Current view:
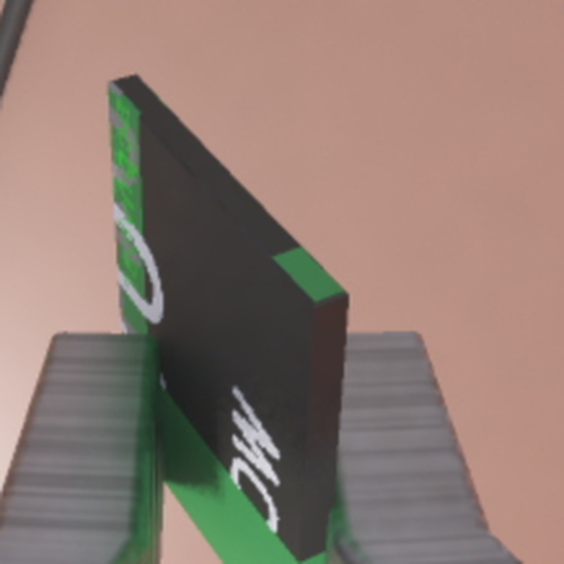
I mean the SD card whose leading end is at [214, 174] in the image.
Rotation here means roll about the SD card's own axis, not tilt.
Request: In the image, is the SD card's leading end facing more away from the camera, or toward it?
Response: toward

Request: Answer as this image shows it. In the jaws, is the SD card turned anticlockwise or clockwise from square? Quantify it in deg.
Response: anticlockwise, 29°
